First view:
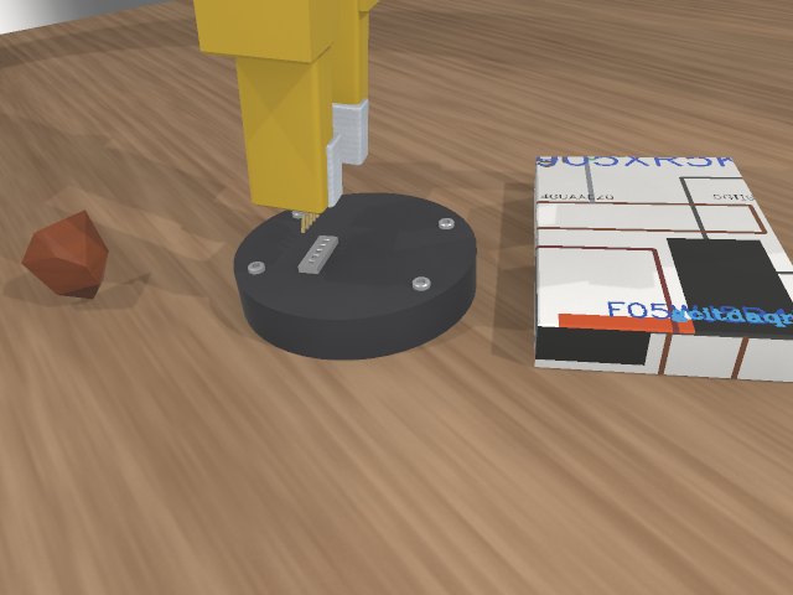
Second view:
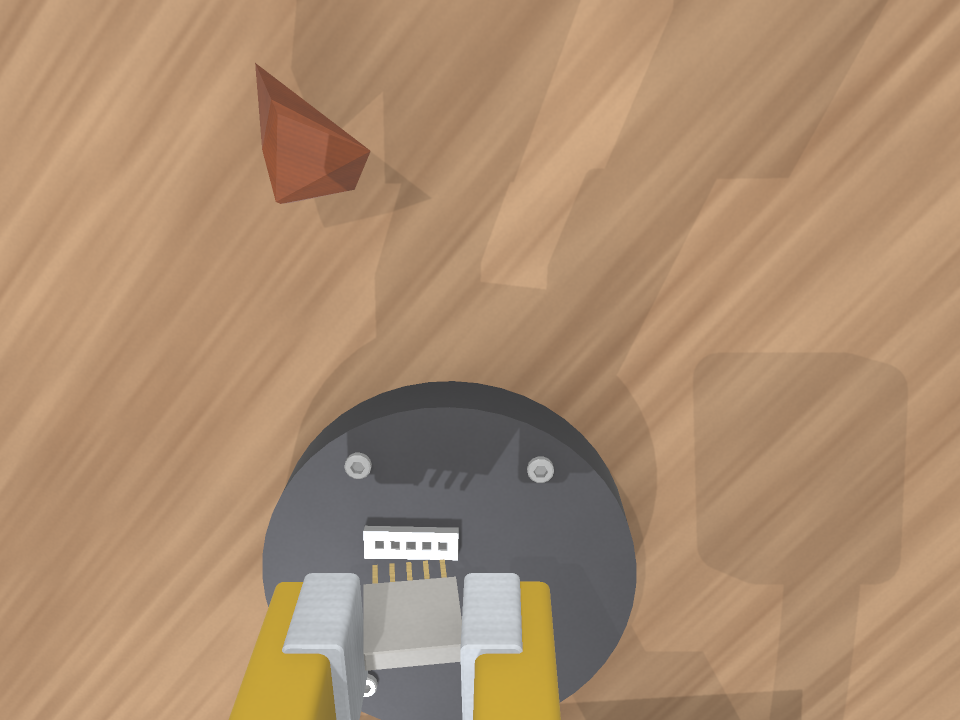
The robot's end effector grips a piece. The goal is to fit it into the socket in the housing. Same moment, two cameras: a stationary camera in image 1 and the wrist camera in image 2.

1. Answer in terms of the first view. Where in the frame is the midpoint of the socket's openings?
(318, 251)

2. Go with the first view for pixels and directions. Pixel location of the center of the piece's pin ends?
(310, 224)

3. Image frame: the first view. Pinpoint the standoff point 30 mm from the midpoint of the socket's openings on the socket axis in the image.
(306, 169)

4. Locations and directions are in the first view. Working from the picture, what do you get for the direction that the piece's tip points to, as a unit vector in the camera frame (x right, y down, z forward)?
[-0.13, 0.85, 0.51]

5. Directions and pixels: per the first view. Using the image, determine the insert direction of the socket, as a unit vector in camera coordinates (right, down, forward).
[0.07, 0.81, 0.58]

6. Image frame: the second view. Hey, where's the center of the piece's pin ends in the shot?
(408, 564)

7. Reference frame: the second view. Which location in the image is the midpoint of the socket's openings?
(411, 545)

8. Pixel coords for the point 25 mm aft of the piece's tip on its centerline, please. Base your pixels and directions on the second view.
(414, 656)

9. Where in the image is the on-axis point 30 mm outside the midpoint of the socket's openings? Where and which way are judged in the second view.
(396, 629)

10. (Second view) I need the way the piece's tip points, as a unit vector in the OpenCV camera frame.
[-0.12, -0.47, 0.87]

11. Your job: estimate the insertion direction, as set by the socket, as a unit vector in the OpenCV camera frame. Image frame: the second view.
[0.02, -0.32, 0.95]

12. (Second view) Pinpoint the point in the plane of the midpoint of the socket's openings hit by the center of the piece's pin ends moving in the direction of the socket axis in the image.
(413, 539)

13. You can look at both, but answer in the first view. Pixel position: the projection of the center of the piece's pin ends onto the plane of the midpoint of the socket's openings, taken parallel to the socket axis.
(314, 249)

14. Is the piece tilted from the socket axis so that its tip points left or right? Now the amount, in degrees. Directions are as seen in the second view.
left, 9 degrees

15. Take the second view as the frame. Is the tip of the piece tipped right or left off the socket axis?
left

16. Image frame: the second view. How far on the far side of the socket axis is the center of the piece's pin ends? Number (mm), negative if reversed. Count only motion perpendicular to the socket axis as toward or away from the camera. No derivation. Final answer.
-1.7

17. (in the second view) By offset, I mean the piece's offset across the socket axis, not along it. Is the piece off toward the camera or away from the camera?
toward the camera

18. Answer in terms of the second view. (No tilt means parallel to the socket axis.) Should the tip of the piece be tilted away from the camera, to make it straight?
Yes

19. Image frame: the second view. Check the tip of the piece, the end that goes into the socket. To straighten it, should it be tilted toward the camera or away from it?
Away from it

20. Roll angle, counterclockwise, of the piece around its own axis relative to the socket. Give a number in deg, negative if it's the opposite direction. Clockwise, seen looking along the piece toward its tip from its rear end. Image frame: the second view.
2

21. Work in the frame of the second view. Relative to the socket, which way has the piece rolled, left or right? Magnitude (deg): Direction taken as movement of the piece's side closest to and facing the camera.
left, 2 degrees

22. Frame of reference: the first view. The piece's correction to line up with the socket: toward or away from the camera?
Toward

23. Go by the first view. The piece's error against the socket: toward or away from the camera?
Away
